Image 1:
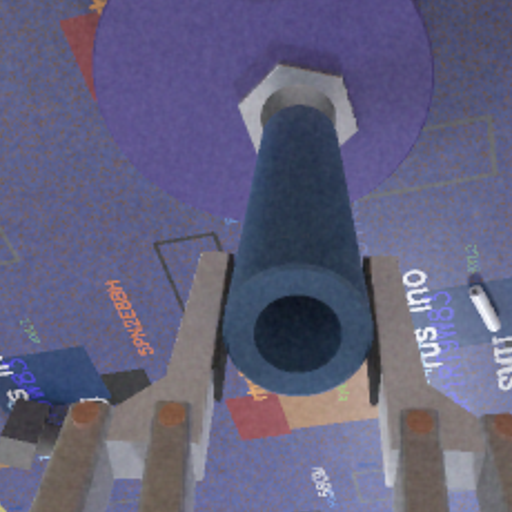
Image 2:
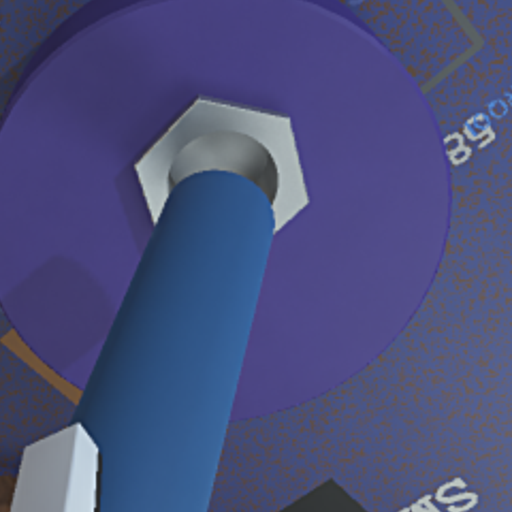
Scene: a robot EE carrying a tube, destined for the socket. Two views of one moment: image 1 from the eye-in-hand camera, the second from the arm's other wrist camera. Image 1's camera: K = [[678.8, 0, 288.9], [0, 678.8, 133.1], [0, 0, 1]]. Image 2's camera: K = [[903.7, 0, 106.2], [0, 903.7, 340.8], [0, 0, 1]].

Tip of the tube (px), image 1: (299, 142)
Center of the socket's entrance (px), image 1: (298, 118)
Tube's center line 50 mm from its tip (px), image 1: (299, 187)
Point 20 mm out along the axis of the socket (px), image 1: (297, 143)
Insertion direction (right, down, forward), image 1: [0.03, -0.51, 0.86]
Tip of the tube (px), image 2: (218, 220)
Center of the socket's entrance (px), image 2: (222, 184)
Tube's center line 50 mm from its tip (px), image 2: (180, 334)
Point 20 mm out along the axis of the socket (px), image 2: (227, 213)
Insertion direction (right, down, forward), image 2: [0.04, -0.53, 0.85]
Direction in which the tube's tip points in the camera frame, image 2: [0.26, -0.61, 0.75]
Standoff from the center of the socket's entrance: 23 mm
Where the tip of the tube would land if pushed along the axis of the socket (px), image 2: (213, 186)
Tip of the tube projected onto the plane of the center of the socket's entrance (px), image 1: (300, 113)
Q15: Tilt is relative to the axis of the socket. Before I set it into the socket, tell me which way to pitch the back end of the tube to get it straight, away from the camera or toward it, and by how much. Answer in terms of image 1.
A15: Away from the camera by 15°
